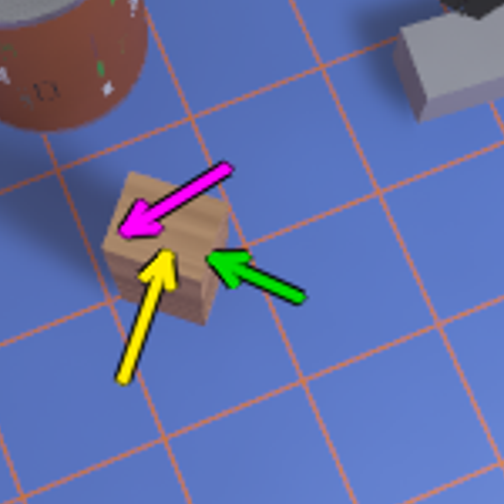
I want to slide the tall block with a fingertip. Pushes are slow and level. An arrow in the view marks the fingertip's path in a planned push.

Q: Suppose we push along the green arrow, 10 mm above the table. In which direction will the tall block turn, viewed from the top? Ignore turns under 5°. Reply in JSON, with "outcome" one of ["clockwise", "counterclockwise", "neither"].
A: {"outcome": "counterclockwise"}
